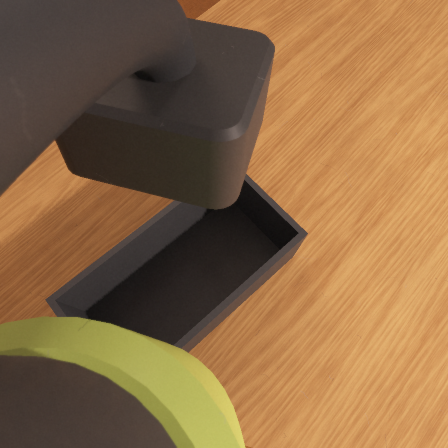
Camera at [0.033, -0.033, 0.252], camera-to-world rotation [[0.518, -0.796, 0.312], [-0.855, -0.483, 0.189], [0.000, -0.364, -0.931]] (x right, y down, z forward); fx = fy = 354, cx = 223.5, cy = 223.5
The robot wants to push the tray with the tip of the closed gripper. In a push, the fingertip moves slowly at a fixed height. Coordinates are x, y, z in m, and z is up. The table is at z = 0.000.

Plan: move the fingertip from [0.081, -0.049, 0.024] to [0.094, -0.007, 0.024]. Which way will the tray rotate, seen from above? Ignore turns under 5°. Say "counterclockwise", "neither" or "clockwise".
counterclockwise
